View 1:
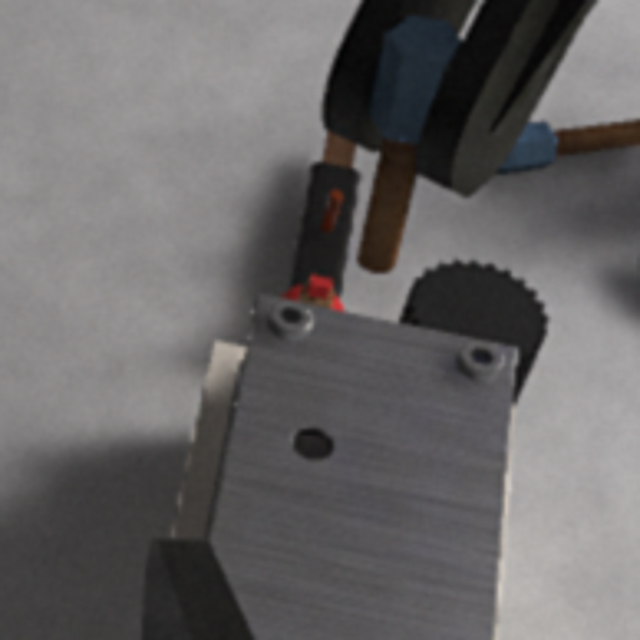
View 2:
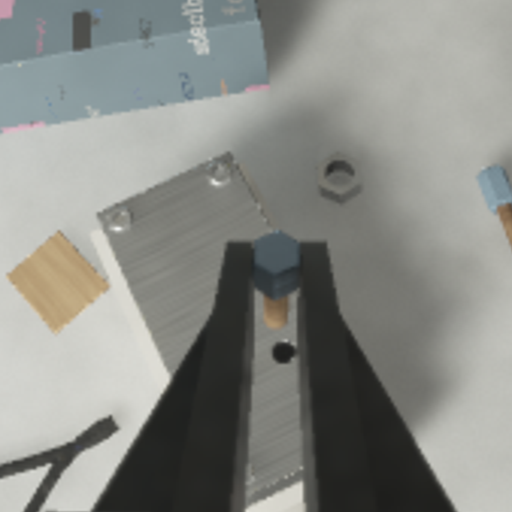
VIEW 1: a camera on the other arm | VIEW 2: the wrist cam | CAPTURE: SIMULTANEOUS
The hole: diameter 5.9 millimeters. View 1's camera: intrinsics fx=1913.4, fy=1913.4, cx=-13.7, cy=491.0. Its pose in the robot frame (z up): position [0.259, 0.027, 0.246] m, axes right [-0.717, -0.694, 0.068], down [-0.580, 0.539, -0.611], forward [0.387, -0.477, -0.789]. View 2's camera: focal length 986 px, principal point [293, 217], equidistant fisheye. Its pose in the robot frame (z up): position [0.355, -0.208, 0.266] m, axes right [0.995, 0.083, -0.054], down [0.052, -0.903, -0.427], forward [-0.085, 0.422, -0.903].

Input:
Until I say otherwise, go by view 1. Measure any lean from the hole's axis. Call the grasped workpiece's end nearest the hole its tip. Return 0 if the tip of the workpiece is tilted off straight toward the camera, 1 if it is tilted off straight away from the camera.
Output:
0
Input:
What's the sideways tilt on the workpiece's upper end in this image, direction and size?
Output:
Left, 4°
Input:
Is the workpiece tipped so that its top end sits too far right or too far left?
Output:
left
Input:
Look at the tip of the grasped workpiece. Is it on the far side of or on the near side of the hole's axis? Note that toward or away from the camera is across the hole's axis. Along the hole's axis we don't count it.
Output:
Far side
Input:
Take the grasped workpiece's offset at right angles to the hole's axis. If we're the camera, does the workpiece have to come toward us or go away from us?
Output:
toward us
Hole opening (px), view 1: [312, 443]
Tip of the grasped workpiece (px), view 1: [376, 260]
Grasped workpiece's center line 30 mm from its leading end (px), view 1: [419, 69]
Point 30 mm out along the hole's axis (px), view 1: [359, 297]
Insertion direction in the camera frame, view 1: [-0.07, 0.61, 0.79]
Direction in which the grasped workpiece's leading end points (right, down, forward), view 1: [-0.01, 0.65, 0.76]
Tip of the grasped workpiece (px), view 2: [276, 317]
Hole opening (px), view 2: [283, 351]
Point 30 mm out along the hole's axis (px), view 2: [275, 309]
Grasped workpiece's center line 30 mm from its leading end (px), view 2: [276, 262]
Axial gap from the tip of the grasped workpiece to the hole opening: 33.9 mm
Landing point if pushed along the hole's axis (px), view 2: [286, 364]
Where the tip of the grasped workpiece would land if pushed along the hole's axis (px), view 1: [322, 428]
